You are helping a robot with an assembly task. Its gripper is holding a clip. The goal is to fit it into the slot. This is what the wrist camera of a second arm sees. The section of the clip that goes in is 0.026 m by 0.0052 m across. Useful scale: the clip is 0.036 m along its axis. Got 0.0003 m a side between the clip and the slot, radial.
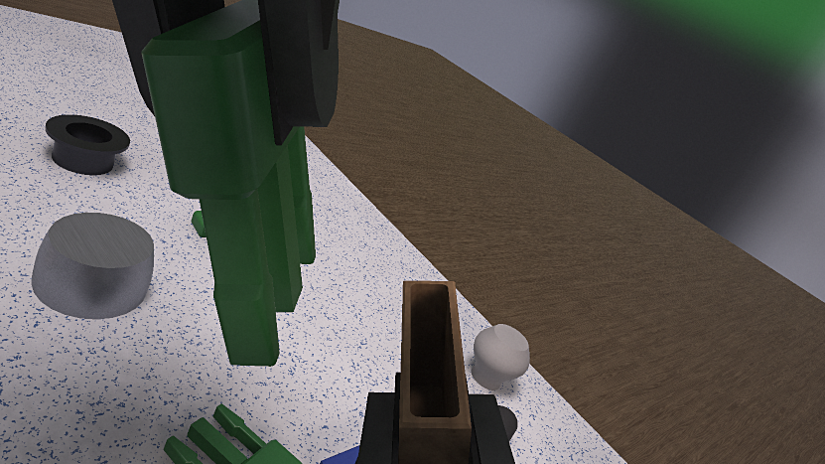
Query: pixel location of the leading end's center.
(278, 302)
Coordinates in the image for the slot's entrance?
(431, 340)
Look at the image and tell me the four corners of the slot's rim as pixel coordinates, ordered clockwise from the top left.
(410, 283), (447, 284), (460, 417), (409, 416)
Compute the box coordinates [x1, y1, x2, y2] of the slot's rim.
[409, 283, 460, 417]
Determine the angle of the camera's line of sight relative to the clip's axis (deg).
55 degrees
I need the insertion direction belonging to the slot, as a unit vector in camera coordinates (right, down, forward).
[-0.02, 0.89, 0.46]
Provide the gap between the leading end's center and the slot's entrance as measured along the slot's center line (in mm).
7 mm
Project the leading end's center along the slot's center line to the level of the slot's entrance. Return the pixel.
(283, 345)
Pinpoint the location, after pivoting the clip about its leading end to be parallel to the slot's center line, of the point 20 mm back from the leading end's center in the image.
(263, 158)
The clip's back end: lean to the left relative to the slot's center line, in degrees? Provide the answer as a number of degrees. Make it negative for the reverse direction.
1
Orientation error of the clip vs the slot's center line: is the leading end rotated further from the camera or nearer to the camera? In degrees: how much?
Nearer, 1 degree
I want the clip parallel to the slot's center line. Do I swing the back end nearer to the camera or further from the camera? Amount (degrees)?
Nearer, 1 degree
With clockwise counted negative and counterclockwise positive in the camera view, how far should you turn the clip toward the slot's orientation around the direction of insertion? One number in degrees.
+3°
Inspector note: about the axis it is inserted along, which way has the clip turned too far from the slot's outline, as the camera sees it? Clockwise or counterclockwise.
clockwise
